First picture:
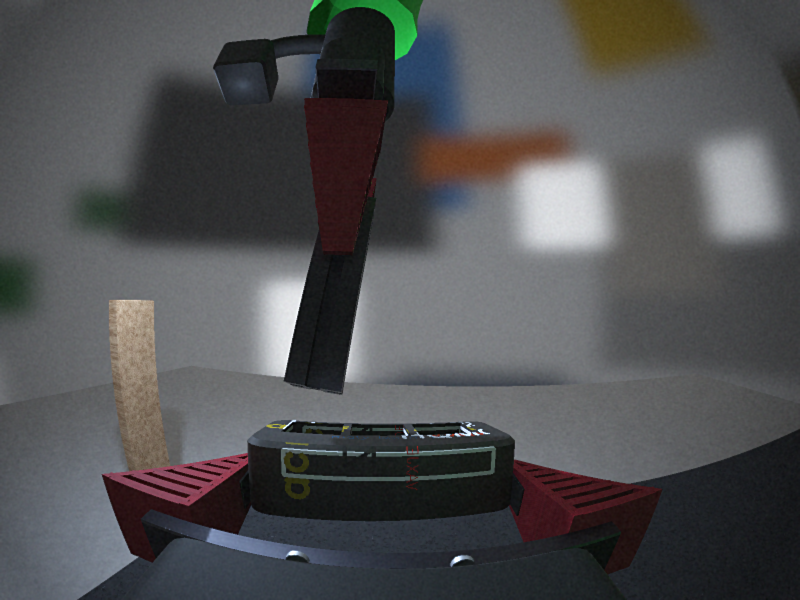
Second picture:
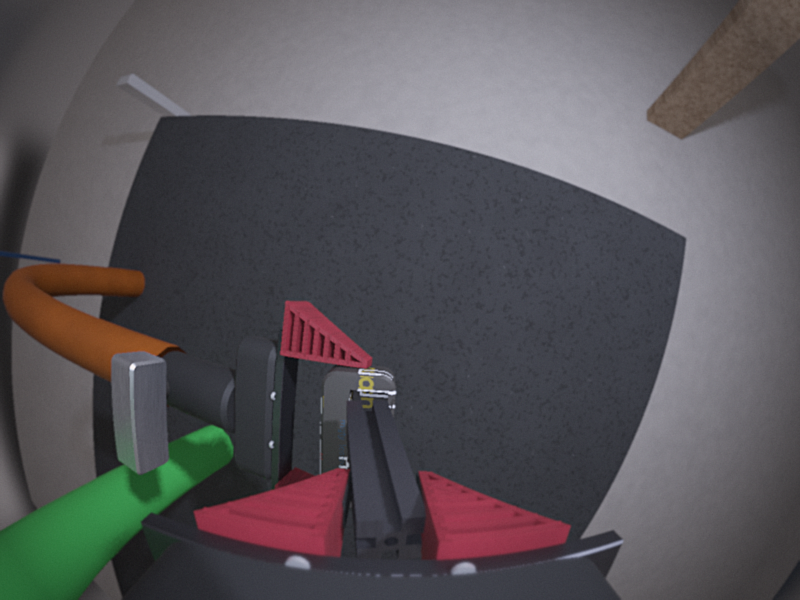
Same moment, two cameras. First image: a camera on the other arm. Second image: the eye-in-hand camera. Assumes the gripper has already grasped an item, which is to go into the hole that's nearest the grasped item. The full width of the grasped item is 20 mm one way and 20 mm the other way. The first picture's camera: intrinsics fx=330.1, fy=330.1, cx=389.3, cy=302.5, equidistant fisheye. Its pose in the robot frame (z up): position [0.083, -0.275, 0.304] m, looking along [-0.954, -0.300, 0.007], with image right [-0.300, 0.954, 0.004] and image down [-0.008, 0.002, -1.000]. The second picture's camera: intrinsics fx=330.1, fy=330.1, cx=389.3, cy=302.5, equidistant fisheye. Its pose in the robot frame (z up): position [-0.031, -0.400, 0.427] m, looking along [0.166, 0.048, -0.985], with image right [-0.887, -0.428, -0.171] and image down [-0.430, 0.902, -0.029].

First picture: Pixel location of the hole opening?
[314, 427]

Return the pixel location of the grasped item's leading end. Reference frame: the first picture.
[315, 389]

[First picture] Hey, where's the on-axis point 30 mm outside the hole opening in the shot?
[315, 347]

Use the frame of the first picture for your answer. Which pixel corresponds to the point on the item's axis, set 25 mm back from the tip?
[327, 324]

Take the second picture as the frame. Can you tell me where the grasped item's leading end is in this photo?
[366, 418]

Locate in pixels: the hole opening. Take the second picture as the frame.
[368, 409]

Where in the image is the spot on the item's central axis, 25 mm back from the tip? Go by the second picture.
[371, 445]

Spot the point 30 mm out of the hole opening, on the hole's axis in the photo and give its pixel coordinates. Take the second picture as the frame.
[363, 430]

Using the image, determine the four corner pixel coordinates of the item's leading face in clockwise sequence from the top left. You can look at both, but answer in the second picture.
[346, 400], [387, 400], [385, 435], [346, 435]

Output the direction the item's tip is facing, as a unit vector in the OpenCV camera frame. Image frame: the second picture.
[-0.15, -0.15, 0.98]

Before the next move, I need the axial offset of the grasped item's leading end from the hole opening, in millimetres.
14.5

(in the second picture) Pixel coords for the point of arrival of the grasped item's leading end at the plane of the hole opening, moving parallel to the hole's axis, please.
[368, 409]

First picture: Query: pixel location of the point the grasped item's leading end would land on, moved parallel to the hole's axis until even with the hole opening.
[314, 427]

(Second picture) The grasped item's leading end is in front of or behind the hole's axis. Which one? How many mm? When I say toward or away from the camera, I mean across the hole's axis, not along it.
0.0 mm

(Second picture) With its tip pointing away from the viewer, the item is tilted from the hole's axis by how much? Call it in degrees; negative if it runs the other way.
-6

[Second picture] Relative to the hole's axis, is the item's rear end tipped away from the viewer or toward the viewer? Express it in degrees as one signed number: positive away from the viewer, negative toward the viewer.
6
